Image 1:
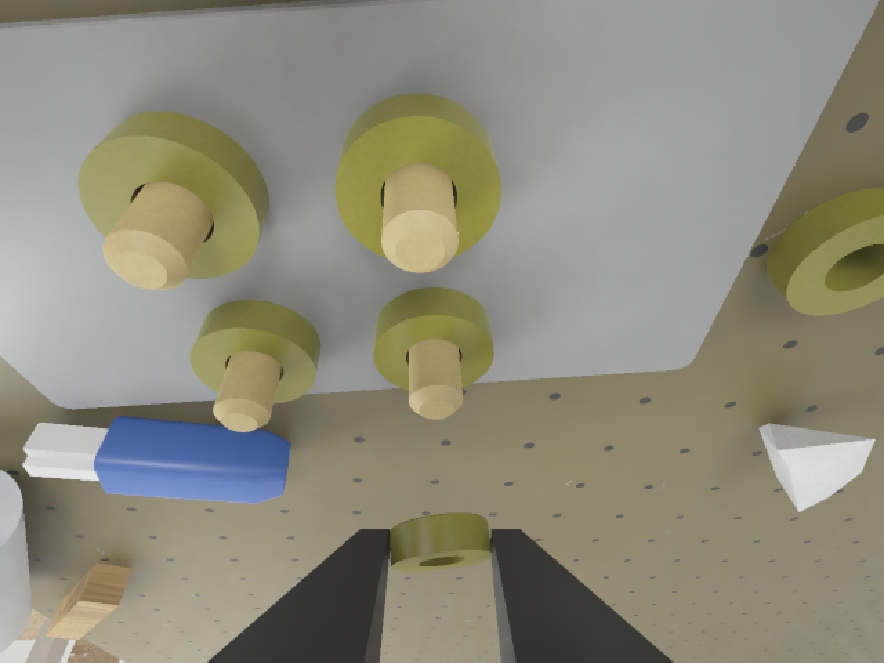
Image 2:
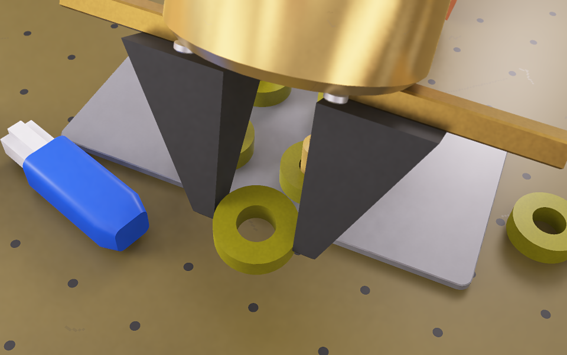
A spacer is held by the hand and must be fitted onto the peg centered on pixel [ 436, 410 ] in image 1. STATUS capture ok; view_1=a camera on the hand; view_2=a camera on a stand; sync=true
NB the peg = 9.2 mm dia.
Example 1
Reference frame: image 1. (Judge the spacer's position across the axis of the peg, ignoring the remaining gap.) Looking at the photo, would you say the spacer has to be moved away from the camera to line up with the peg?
No
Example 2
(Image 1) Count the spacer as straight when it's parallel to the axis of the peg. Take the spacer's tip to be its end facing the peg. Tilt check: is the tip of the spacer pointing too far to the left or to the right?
left
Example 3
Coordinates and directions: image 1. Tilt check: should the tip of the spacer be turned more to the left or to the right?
right
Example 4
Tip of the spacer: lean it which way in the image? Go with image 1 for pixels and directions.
Right
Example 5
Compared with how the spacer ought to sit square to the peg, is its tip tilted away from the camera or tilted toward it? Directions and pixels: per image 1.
Toward it
